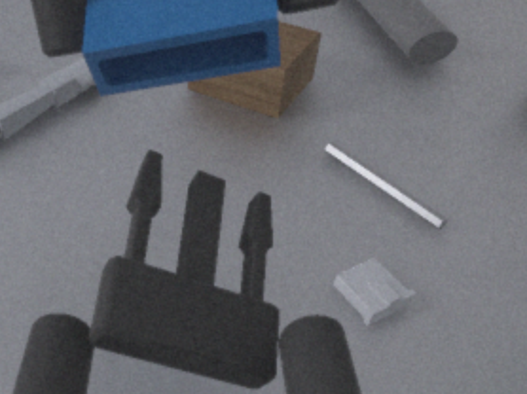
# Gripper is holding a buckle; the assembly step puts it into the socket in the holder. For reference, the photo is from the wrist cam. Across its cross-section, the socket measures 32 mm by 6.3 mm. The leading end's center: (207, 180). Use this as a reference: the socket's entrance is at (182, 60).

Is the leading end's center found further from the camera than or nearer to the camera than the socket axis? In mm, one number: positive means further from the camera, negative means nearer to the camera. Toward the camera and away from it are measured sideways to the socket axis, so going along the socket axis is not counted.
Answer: 17.8
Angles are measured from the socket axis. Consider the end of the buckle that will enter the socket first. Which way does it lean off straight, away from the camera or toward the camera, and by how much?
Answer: Away from the camera, 2°
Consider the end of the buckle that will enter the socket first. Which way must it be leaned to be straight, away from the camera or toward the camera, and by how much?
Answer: Toward the camera, 2°
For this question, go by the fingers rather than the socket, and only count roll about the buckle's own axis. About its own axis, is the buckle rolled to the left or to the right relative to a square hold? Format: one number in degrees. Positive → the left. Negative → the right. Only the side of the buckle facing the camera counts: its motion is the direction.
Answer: -23
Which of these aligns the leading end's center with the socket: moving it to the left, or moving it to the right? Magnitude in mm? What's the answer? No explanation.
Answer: 5.0 mm left
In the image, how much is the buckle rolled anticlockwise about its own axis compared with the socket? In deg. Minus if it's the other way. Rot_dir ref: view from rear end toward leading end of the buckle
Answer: -34
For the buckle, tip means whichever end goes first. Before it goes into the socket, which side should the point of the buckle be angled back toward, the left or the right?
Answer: It should be angled back toward the left.
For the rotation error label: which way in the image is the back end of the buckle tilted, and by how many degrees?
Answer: Left, 6°
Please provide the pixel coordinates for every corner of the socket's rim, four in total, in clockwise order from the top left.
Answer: (96, 60), (266, 30), (269, 59), (107, 86)
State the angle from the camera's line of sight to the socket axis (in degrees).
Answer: 42
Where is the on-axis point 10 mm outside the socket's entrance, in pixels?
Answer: (181, 101)
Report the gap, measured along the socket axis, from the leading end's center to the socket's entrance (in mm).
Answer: 13.8
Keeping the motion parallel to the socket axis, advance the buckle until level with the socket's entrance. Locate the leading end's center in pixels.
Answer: (206, 128)
